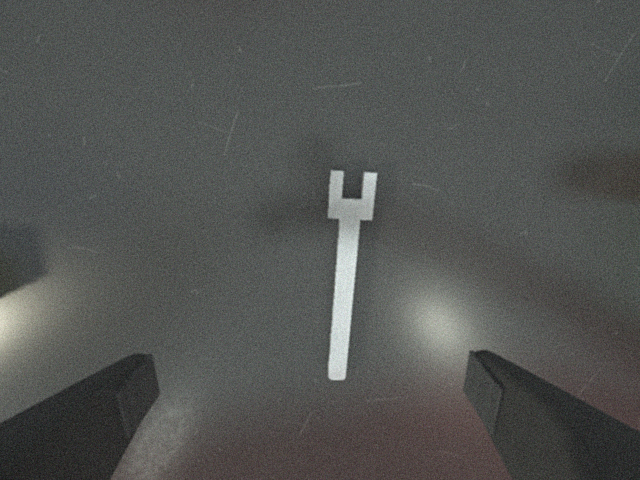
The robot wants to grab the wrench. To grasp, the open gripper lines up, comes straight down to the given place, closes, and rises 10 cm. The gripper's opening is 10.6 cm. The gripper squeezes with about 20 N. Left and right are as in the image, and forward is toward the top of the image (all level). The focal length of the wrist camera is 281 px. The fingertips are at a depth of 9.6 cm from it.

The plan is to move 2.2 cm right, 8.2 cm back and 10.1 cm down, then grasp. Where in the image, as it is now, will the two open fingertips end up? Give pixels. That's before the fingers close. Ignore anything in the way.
[275, 366] and [412, 365]

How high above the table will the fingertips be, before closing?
0.5 cm

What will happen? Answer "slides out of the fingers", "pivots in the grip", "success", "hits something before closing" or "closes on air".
success

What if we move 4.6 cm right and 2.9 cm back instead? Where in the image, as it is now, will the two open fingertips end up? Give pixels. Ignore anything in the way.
[293, 438] and [577, 434]

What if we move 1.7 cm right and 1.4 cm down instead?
[220, 347] and [491, 345]

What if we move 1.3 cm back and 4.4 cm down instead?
[209, 331] and [417, 329]
